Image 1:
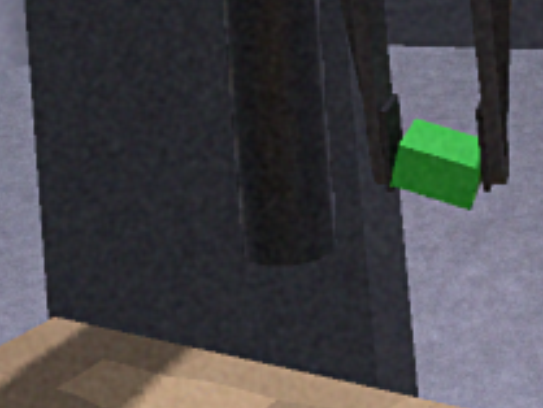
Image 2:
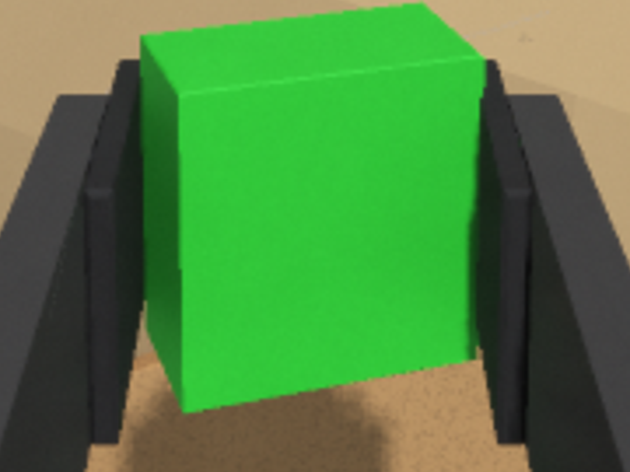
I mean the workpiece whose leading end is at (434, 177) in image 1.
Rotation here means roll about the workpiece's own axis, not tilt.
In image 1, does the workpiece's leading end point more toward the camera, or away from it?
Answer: Toward

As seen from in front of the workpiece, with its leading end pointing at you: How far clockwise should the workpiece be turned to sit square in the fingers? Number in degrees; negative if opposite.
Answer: -18.2
